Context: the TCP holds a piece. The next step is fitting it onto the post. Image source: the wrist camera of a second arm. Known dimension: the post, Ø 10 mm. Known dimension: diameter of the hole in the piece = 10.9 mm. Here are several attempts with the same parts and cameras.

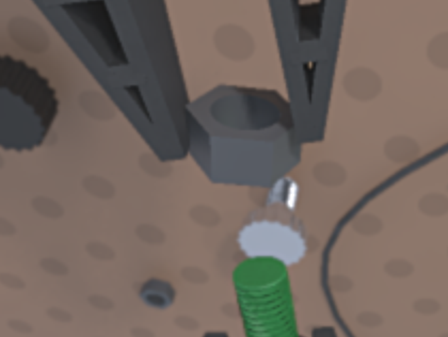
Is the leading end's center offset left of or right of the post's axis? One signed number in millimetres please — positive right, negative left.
1.2
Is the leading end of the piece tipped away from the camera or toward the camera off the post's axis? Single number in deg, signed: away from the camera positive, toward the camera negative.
6
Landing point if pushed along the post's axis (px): (261,245)

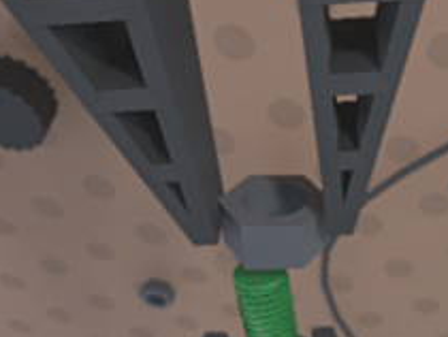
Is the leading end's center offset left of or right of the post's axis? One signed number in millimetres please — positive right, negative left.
4.0
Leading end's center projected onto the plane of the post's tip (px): (281,264)

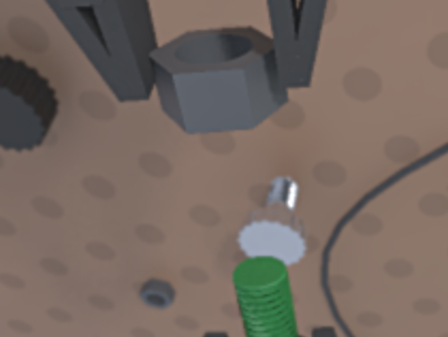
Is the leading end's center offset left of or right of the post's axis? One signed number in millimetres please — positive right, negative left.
0.0
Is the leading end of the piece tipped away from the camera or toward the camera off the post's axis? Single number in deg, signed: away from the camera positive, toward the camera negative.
0
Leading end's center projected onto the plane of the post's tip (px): (259,270)

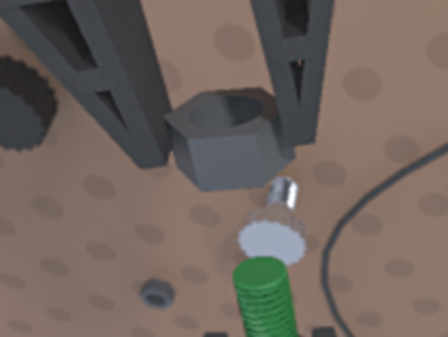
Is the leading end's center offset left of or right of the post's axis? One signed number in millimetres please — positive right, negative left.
-0.1
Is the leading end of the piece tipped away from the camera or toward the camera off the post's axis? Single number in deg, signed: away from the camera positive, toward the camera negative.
0
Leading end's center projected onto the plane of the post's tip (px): (258,271)

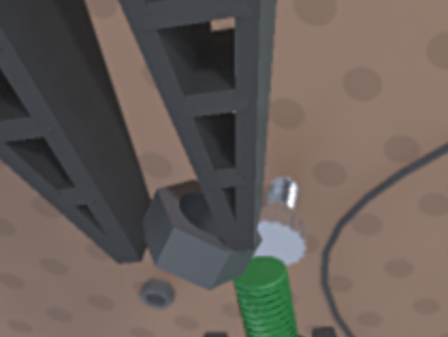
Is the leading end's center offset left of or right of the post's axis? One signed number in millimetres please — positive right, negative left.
-10.5
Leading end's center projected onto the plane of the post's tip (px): (198,277)

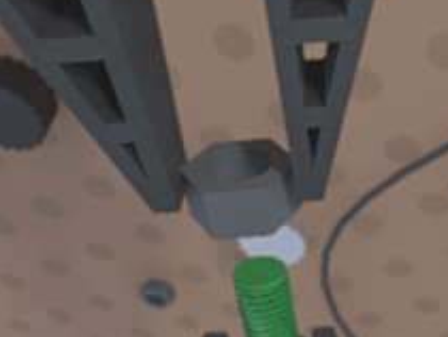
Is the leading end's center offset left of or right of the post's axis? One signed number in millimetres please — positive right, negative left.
0.0
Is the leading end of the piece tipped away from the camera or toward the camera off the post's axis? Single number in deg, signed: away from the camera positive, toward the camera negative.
0
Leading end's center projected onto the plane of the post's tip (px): (259,270)

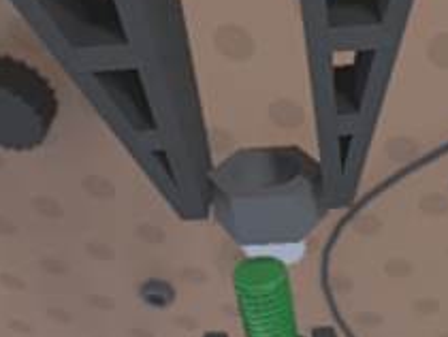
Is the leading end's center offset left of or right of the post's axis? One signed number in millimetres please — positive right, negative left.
3.8
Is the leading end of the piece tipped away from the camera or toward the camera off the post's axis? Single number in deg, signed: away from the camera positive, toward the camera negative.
-1
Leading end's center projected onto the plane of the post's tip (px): (282,274)

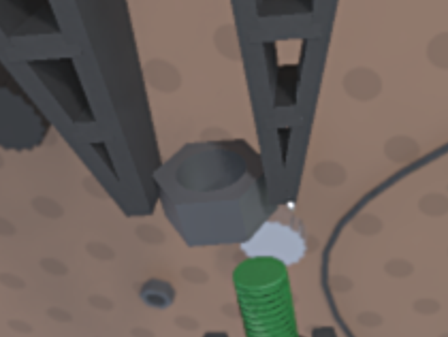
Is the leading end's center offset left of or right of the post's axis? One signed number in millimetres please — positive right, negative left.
-4.0
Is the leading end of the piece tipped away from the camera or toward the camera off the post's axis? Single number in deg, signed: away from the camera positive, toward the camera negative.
6
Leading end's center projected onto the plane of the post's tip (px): (236,272)
